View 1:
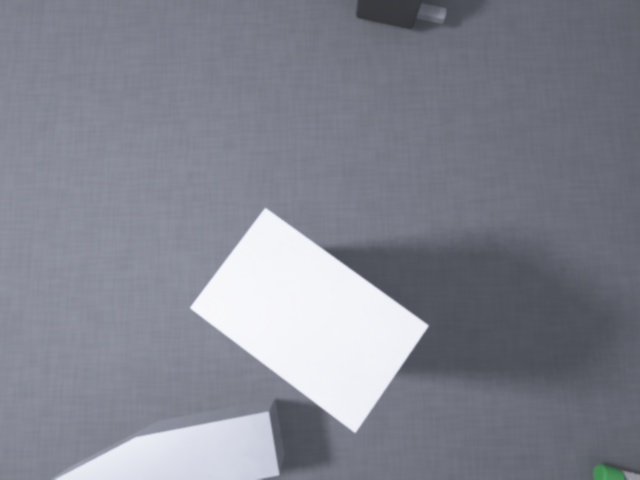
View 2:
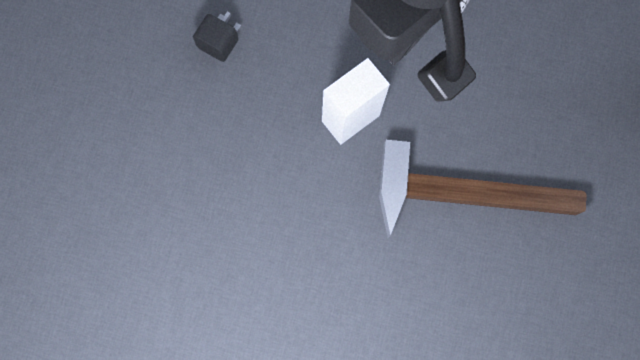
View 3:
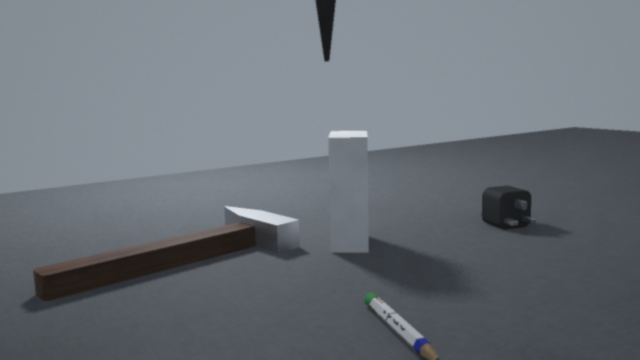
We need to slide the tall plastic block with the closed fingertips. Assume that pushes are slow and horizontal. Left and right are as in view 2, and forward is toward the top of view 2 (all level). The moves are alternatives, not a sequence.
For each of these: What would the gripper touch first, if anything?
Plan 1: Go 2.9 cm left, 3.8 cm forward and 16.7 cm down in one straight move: The tall plastic block
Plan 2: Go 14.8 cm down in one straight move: The tall plastic block
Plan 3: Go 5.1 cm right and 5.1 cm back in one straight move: Nothing
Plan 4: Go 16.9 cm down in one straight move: The tall plastic block
